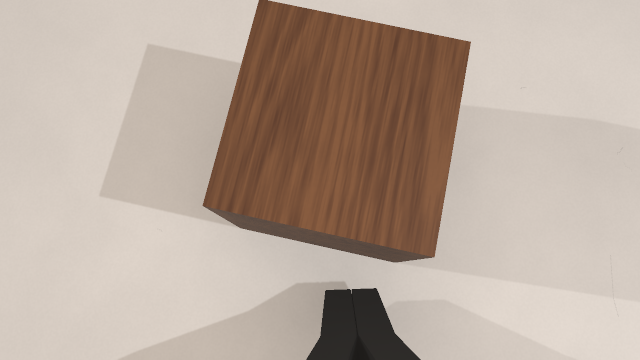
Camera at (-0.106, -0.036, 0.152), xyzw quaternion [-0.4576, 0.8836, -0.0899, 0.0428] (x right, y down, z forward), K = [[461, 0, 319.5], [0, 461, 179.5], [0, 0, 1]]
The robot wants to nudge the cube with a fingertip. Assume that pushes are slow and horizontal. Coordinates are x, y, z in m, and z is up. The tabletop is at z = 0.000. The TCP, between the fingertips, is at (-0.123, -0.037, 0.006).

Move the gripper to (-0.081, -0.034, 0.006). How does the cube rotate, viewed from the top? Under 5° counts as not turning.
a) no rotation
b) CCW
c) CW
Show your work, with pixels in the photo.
The push goes from (351, 315) to (265, 211).
In the photo, it goes mostly up.
The center of mass is at (337, 150). Projected to the push's height, it's at (334, 166).
The push's line passes left of the center of mass.
Pushing up, left of the center of mass, turns it clockwise.
Answer: c

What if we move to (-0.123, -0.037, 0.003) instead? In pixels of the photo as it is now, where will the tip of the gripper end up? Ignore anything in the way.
(350, 314)

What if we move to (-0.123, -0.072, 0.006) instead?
(439, 249)
